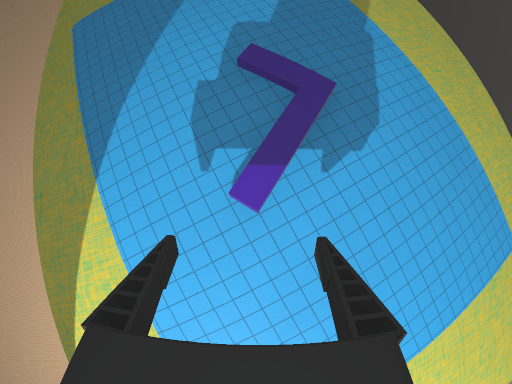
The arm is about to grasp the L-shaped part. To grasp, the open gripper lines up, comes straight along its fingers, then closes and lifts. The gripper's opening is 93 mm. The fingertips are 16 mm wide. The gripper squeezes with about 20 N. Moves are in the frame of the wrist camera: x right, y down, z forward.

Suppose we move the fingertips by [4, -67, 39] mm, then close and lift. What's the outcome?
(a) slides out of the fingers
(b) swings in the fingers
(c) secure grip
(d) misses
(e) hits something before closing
d

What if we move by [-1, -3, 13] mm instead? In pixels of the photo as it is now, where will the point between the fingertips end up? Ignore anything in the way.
[245, 239]

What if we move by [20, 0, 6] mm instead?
[275, 244]
